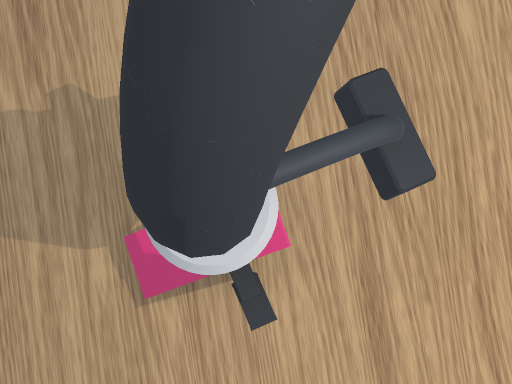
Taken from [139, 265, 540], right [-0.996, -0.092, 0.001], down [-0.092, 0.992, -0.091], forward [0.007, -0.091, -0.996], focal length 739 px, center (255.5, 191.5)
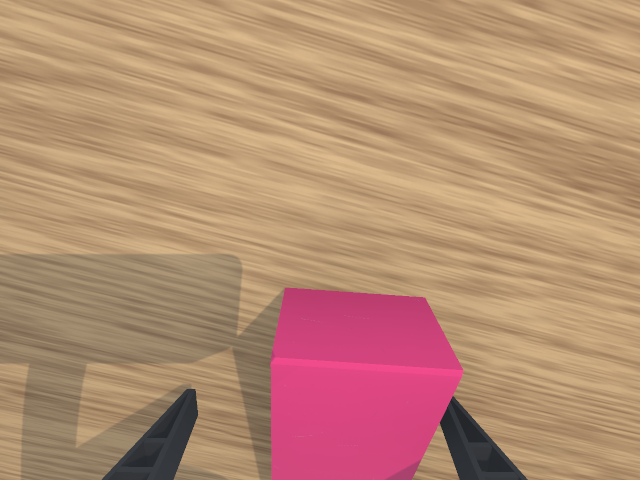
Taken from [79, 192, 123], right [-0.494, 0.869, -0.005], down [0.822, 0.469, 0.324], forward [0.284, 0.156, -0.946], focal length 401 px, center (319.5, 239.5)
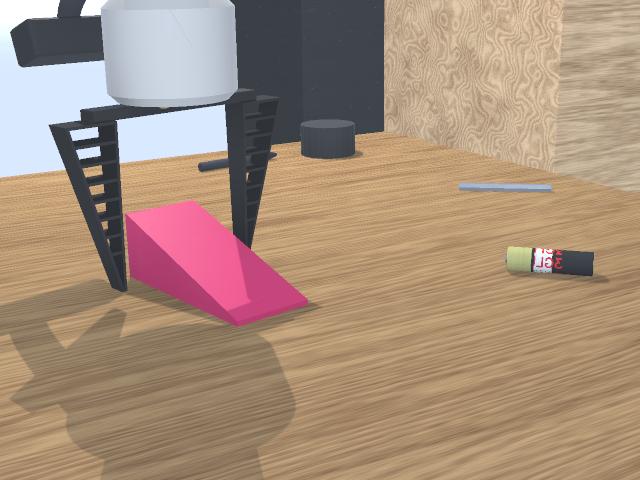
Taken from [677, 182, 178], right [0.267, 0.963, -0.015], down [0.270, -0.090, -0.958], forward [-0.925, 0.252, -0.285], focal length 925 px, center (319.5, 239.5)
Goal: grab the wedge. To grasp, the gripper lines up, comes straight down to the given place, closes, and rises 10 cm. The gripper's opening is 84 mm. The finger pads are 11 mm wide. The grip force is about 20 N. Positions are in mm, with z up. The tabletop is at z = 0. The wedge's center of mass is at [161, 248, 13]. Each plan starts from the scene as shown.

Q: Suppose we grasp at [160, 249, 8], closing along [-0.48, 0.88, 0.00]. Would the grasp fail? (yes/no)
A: no

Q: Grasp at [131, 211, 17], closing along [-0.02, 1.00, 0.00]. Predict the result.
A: A finger hits the wedge on the way in.

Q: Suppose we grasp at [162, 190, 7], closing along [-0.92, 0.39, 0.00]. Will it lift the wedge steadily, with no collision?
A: No.

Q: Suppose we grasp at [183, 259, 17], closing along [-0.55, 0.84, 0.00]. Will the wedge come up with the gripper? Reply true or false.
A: true

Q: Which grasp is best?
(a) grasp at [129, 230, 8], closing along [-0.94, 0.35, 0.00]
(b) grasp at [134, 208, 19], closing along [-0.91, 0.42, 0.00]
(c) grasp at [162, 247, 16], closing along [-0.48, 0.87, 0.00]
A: (c)

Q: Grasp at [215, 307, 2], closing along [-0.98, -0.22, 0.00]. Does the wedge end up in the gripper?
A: No

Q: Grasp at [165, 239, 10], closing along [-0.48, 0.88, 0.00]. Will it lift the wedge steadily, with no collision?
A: Yes

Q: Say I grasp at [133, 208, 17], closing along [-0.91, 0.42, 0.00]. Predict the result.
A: It slips out as the fingers close.

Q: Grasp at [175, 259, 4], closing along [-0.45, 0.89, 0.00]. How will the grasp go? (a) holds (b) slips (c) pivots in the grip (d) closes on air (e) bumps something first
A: a

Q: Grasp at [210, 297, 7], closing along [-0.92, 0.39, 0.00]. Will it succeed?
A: No

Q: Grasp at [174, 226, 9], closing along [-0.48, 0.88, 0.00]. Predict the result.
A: A finger hits the wedge on the way in.
